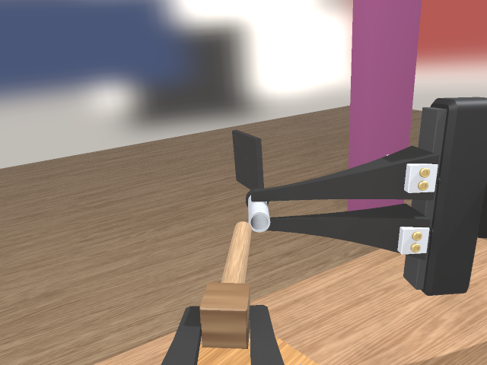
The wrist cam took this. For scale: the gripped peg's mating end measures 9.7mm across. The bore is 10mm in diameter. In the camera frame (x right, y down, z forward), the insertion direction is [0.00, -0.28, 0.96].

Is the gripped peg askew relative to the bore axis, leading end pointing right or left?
Right
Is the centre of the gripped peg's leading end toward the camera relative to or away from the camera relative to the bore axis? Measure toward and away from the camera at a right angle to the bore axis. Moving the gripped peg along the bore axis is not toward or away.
Away
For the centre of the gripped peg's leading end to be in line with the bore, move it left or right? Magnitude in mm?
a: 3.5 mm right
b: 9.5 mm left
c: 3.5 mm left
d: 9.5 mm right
d
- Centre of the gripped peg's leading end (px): [243, 229]
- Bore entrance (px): [259, 222]
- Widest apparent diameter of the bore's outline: 17 px
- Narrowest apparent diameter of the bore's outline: 16 px
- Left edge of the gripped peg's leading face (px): [234, 229]
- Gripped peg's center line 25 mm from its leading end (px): [239, 249]
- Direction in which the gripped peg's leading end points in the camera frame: [0.07, -0.28, 0.96]
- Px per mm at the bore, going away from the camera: 1.6
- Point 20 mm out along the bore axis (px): [260, 236]
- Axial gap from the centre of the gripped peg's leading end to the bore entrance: 6.6 mm
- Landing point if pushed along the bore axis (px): [243, 224]
